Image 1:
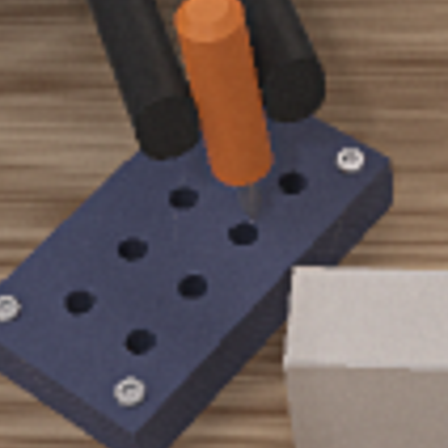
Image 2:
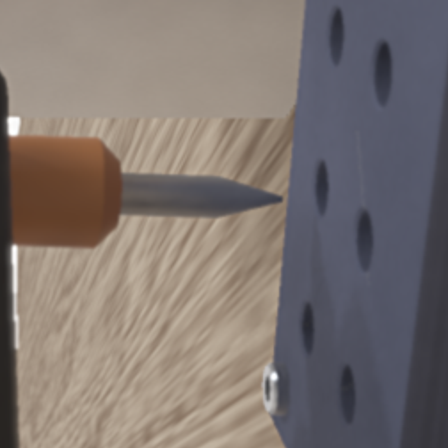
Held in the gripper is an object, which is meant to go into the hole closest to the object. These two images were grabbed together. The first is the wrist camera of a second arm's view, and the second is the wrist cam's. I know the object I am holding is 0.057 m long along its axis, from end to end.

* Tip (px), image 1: x=255, y=221
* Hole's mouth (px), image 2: x=320, y=188
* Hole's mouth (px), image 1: x=243, y=233
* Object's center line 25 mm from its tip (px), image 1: x=235, y=135
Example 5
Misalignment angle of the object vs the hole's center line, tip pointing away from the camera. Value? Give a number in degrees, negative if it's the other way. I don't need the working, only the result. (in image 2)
2
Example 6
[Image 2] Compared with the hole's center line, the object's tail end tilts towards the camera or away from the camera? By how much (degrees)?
2° towards
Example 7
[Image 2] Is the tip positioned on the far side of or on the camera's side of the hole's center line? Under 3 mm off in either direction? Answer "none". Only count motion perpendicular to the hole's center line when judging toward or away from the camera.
none
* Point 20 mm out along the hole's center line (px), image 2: x=108, y=187
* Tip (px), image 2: x=282, y=199
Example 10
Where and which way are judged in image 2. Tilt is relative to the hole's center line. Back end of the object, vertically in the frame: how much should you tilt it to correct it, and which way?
2°, down
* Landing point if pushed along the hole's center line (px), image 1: x=256, y=231
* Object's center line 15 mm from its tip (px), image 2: x=126, y=194
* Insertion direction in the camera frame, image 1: [0.07, 0.59, 0.80]
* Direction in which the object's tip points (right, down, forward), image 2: [1.00, 0.03, -0.02]
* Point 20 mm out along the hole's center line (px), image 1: x=233, y=164
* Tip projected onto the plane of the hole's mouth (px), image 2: x=313, y=199
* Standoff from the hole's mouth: 3 mm
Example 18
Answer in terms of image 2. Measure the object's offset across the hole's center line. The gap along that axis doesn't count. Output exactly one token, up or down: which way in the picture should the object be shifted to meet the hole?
up
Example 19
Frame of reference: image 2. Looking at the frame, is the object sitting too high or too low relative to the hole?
Too low
